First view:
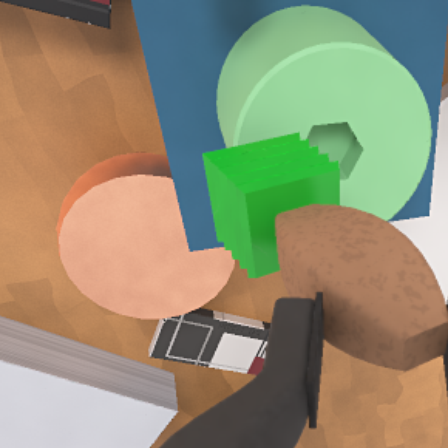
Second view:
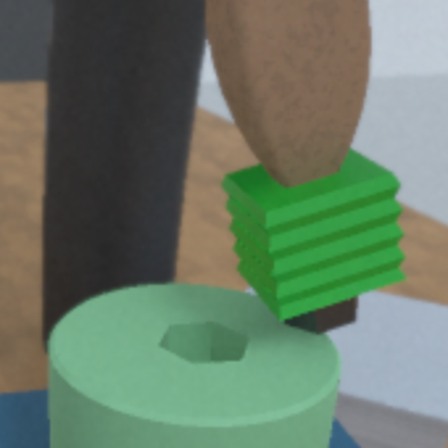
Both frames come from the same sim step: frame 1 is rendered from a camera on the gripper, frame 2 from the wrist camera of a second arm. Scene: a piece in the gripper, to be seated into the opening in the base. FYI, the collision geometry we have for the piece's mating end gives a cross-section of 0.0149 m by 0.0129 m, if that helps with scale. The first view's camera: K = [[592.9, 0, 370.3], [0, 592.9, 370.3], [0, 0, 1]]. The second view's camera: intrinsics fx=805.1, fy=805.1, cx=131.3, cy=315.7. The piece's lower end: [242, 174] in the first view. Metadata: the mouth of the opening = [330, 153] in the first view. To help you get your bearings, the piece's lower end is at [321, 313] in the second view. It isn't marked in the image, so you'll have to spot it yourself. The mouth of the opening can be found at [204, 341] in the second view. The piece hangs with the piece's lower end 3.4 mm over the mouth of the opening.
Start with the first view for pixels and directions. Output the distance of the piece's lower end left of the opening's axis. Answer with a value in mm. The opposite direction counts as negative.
21.7

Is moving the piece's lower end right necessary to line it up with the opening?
Yes
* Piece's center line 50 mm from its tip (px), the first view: [352, 276]
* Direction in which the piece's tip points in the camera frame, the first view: [-0.54, -0.59, 0.60]
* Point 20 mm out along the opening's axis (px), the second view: [213, 236]
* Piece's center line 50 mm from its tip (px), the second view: [287, 37]
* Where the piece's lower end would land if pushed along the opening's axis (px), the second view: [319, 329]
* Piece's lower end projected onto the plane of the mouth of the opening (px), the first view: [240, 167]

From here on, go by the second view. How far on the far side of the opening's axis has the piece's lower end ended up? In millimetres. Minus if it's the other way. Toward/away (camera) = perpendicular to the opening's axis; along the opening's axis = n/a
10.5

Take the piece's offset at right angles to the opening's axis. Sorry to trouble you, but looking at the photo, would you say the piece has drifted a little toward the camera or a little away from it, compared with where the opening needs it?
away
